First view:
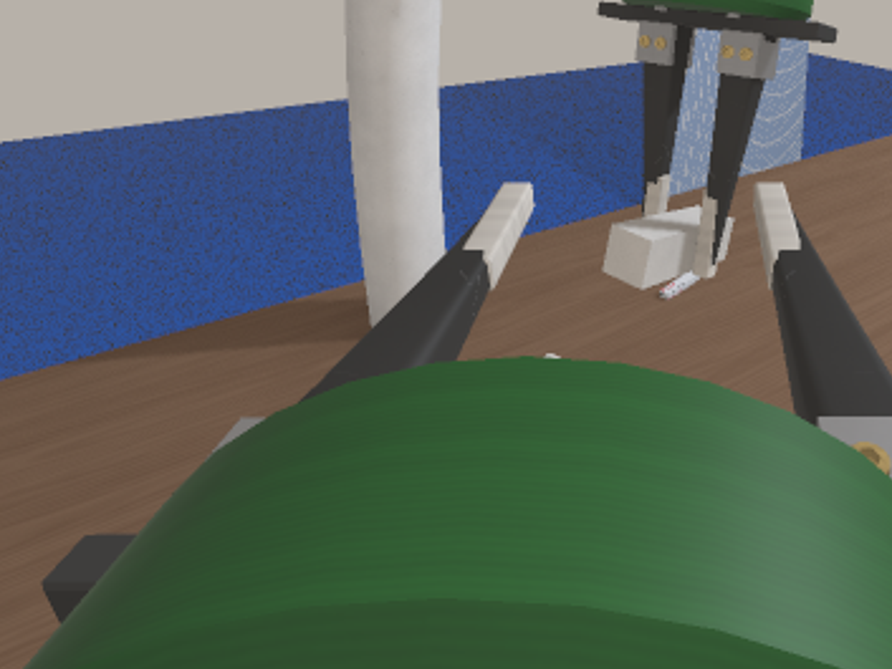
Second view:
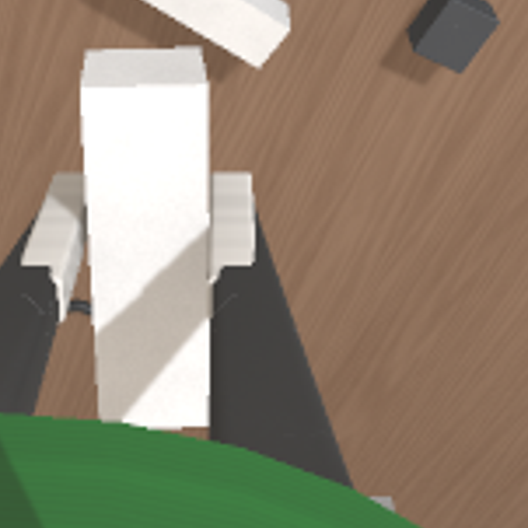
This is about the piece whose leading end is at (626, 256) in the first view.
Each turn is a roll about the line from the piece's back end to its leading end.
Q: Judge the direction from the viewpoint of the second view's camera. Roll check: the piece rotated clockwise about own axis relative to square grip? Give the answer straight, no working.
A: no
